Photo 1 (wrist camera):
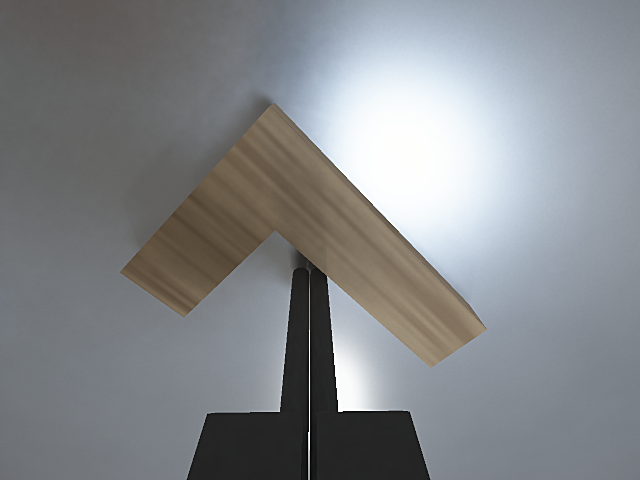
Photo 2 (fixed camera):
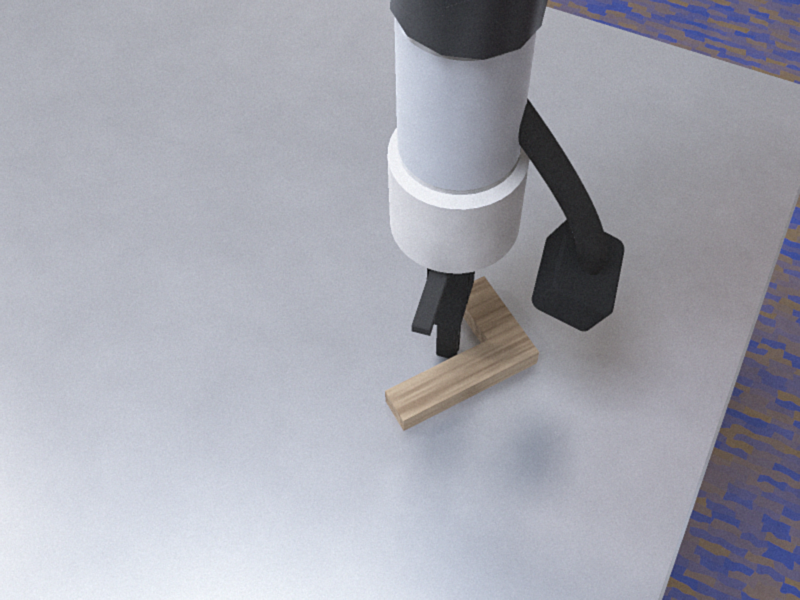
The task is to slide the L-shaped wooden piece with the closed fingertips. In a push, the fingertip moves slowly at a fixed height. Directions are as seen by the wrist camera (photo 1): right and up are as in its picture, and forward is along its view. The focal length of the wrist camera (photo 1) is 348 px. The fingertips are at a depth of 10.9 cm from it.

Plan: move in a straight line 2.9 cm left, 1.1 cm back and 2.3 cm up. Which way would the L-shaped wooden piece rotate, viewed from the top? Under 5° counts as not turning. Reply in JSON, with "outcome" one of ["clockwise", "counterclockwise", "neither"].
{"outcome": "clockwise"}
